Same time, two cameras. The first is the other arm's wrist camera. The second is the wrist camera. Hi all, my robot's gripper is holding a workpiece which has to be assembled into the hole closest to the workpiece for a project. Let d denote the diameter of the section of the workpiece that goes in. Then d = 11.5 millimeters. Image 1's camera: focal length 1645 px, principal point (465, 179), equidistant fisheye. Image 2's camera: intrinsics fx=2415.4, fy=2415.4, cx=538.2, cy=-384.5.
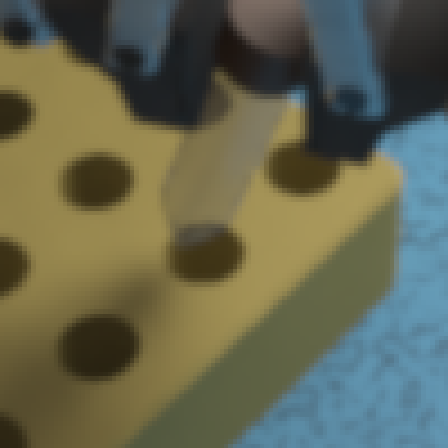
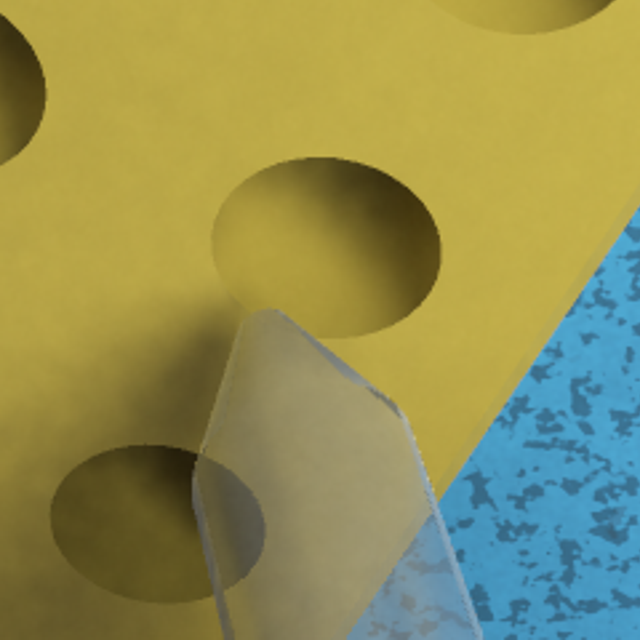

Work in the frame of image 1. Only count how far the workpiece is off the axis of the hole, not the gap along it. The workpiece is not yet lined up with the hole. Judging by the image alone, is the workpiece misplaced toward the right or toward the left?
Toward the left
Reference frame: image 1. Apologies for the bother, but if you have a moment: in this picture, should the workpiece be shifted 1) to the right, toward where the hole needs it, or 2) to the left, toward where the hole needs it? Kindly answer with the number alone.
1
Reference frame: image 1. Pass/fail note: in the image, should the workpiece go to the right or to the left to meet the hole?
To the right
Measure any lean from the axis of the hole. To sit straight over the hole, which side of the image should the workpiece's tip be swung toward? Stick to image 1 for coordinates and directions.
Right
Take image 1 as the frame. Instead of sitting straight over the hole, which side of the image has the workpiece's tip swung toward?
Left
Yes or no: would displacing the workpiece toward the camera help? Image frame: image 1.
No
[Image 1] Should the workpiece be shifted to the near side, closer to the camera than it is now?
No
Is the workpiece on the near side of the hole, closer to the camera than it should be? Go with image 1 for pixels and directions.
Yes
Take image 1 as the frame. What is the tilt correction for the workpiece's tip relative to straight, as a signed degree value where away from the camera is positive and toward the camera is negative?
-7.2°
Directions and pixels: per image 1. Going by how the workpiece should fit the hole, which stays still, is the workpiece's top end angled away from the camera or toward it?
The top end is angled 7.2 degrees toward the camera.
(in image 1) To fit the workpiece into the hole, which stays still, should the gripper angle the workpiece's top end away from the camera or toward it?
Angle the top end 7.2 degrees away from the camera.
